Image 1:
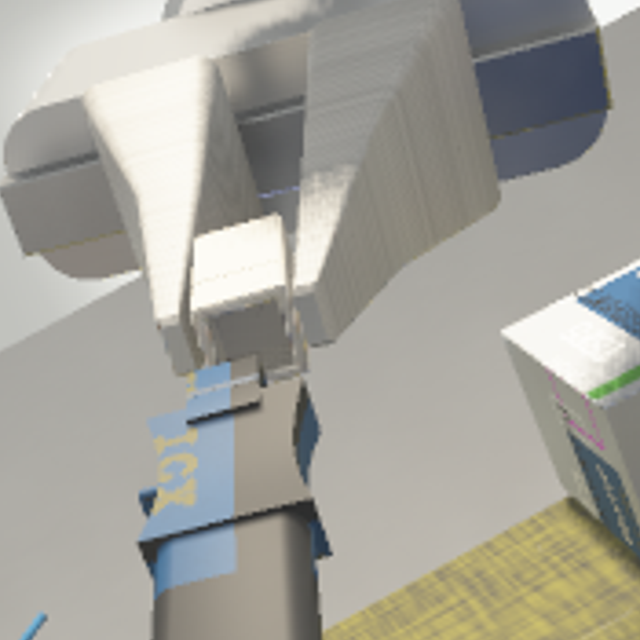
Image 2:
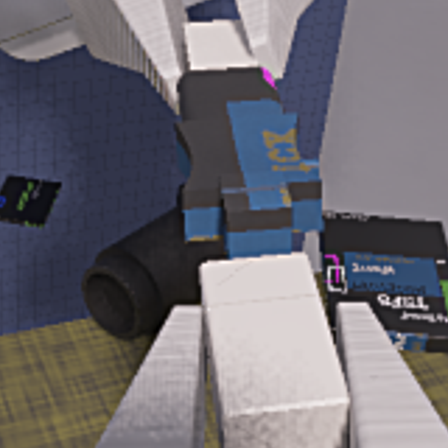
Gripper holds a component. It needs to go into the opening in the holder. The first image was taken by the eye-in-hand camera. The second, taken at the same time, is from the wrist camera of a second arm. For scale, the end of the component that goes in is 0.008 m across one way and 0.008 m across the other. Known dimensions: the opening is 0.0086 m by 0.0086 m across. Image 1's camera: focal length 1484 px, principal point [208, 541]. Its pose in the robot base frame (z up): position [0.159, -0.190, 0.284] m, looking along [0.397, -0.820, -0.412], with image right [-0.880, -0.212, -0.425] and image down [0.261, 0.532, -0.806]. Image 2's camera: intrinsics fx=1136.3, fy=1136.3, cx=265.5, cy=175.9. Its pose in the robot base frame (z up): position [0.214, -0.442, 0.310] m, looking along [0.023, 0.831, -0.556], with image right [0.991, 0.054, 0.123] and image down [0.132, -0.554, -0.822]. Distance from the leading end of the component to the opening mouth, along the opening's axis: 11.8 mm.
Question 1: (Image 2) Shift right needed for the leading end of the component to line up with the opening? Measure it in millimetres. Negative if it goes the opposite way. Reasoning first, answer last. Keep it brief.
Tip at [259, 237], opening at [255, 299]
Gap along the axis ≈ 11.8 mm
Pushed straight in, it lands at [274, 296]
Its miss has a component of 19.1 px right
Scale that way ≈ 9.04 px/mm
Offset = 19.1 / 9.04 = 2.1 mm
Answer: -2.1
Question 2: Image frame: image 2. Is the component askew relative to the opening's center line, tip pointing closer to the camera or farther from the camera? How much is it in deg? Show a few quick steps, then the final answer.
Tip at [259, 237]
50 mm back along its center line: [225, 85]
If it were straight, that would be at [217, 61]
The difference has a component of 24.9 px farther from the camera
At about 5.71 px/mm, that's 24.9 / 5.71 = 4.4 mm
Its rear end leans asin(4.4 / 50) = 5° that way, so its tip points closer to the camera
Answer: Closer, 5°
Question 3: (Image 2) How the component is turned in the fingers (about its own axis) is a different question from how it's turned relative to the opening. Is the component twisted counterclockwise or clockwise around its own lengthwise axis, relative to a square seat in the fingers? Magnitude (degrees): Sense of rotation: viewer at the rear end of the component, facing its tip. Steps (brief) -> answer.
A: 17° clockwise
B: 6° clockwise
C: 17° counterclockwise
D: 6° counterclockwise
Across its tip, its midline runs from [226, 240] to [292, 234]
Square in the fingers, that would run from [228, 248] to [291, 226]
So it's rolled about 17° counterclockwise
Answer: C
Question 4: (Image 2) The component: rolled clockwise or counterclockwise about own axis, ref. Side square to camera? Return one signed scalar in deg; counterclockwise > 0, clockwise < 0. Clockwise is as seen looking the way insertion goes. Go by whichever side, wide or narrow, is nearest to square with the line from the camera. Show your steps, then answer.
Across its tip, its midline runs from [226, 240] to [292, 234]
Square to the camera, that would run from [227, 244] to [292, 229]
So it's rolled about 10° counterclockwise
Answer: 10
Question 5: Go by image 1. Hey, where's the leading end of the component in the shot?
[233, 391]
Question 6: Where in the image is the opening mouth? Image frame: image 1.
[251, 343]
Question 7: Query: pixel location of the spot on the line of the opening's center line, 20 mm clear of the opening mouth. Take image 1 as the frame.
[253, 422]
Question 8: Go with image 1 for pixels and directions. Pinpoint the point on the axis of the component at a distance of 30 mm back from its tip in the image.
[234, 558]
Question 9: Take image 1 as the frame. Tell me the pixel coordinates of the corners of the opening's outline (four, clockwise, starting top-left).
[205, 320], [276, 300], [296, 365], [226, 384]
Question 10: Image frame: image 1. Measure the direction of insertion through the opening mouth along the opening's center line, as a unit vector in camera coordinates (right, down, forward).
[0.01, -0.53, 0.85]
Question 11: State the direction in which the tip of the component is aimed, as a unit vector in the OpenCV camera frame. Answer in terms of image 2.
[0.11, 0.43, -0.89]
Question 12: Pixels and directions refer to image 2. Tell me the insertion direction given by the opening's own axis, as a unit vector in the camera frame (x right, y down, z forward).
[0.14, 0.51, -0.85]
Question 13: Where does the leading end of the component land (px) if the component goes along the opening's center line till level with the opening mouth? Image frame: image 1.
[233, 346]
